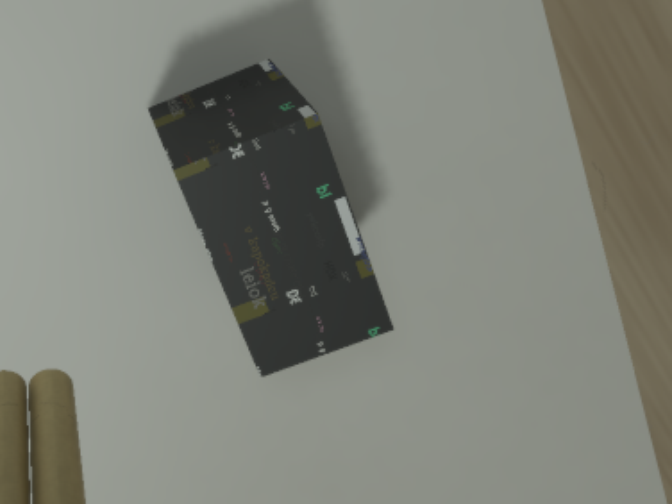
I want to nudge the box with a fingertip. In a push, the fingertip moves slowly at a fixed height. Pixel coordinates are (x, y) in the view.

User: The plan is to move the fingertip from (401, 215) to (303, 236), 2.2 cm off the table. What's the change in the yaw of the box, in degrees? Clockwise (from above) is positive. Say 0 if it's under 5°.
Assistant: 22
